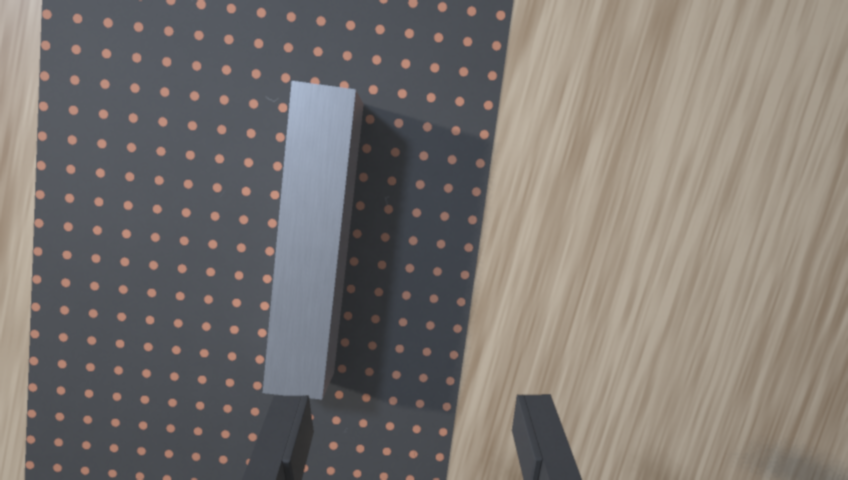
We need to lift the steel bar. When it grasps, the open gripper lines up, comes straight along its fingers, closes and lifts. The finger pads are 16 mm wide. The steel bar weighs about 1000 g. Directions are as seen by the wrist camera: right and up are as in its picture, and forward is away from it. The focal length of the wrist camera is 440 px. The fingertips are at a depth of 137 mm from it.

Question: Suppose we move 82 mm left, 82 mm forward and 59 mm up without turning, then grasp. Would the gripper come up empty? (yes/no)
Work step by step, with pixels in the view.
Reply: Open fingertips: (189, 230) and (316, 230)
Their height above the table: 14 mm
Way in: a finger hits the steel bar at (313, 264).
Answer: yes

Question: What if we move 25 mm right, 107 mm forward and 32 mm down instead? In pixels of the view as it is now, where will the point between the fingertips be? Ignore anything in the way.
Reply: (463, 395)

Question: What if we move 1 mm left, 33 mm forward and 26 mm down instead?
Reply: (412, 446)

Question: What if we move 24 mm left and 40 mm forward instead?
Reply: (356, 374)

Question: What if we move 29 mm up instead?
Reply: (413, 320)

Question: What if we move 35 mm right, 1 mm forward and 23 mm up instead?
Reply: (523, 338)

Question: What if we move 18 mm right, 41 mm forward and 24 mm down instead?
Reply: (460, 430)

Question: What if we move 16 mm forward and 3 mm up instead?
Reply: (414, 386)
